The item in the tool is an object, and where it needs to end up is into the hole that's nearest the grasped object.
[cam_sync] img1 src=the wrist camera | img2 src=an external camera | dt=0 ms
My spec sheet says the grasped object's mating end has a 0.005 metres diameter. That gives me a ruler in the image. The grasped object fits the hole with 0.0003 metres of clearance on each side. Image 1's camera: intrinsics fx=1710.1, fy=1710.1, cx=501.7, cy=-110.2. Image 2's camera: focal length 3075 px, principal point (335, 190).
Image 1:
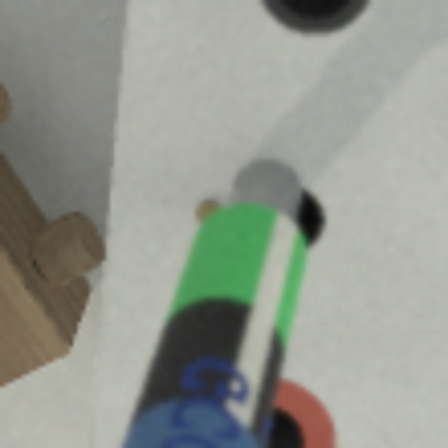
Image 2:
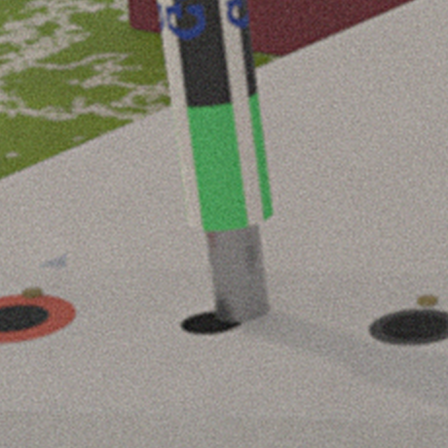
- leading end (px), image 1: (268, 187)
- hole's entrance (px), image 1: (286, 220)
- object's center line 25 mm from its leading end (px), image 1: (209, 394)
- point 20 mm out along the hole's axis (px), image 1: (265, 369)
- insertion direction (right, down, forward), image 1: [-0.05, -0.28, 0.96]
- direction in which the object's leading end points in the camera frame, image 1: [0.01, -0.33, 0.94]
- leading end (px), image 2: (243, 313)
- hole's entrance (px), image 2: (211, 322)
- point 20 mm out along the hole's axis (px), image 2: (191, 115)
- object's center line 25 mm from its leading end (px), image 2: (208, 48)
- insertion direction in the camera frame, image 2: [0.07, 0.94, 0.35]
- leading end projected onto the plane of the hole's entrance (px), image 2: (243, 316)
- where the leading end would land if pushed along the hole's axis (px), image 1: (268, 185)
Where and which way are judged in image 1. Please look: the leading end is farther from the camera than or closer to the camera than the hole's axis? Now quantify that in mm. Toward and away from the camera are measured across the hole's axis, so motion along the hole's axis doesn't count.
closer, 2.6 mm
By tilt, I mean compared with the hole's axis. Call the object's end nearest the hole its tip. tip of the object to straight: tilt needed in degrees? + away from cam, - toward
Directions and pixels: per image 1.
+3°
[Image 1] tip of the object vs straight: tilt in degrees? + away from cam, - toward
-3°
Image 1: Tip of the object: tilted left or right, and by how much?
Right by 3°
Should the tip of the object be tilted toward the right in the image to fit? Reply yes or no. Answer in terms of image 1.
no
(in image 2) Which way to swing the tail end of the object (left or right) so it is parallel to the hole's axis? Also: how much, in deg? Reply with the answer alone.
right, 2°
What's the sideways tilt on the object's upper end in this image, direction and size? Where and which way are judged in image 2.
Left, 2°
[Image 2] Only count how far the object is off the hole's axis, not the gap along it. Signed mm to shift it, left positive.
3.0 mm
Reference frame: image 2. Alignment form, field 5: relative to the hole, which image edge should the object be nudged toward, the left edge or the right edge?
Left edge
